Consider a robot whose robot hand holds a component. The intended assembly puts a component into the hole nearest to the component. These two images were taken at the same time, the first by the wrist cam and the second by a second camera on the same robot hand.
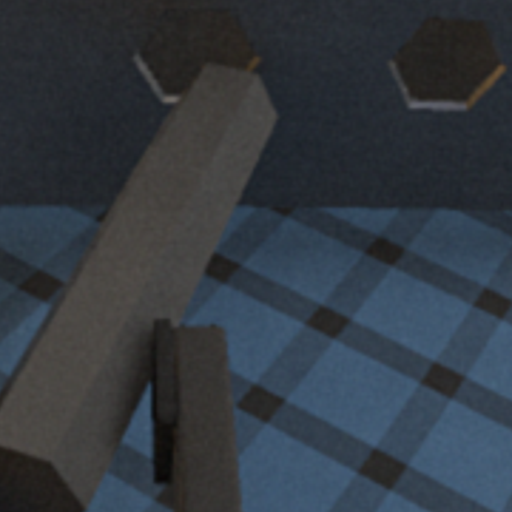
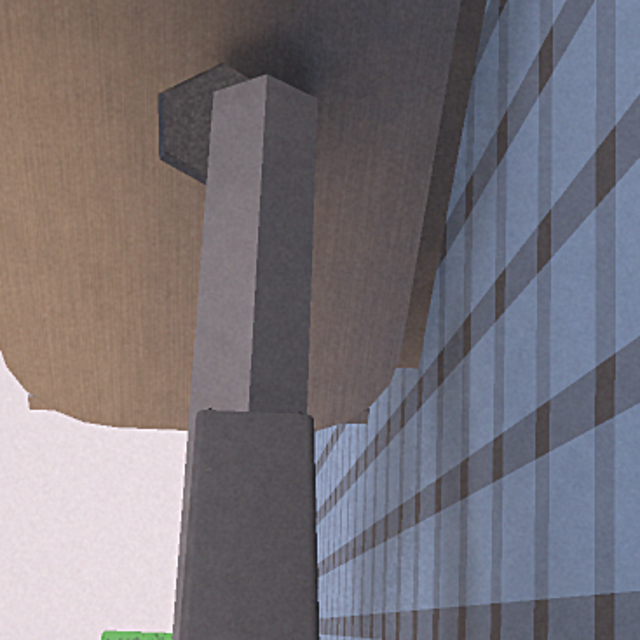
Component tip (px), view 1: (229, 105)
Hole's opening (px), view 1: (196, 57)
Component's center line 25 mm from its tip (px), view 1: (178, 197)
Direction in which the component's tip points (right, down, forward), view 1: [0.36, -0.66, 0.65]
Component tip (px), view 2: (264, 115)
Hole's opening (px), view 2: (220, 130)
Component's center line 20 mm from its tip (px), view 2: (257, 238)
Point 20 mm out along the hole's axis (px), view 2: (215, 209)
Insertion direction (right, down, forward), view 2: [0.00, -0.72, 0.69]
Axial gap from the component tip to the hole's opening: 4.4 mm
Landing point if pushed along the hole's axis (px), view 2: (265, 99)
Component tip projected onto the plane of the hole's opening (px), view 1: (226, 89)
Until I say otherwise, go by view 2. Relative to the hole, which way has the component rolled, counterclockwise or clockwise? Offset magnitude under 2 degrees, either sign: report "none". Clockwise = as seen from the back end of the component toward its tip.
none
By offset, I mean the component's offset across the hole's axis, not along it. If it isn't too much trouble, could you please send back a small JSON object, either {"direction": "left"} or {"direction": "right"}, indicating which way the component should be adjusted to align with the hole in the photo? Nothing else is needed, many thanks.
{"direction": "left"}
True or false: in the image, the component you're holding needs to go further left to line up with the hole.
True
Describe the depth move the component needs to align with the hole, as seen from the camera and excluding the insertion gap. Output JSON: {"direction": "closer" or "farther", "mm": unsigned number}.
{"direction": "farther", "mm": 5.2}
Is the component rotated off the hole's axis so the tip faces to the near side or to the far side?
Near side
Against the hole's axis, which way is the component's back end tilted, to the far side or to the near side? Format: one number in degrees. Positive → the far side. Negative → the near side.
21.4
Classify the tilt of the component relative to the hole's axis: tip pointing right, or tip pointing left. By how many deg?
0.6 degrees right
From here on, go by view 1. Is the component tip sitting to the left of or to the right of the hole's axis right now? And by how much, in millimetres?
4.1 mm right
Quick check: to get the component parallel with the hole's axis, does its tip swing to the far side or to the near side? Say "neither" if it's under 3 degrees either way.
Near side
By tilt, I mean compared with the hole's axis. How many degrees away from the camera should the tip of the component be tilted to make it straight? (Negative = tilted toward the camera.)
-4.6°
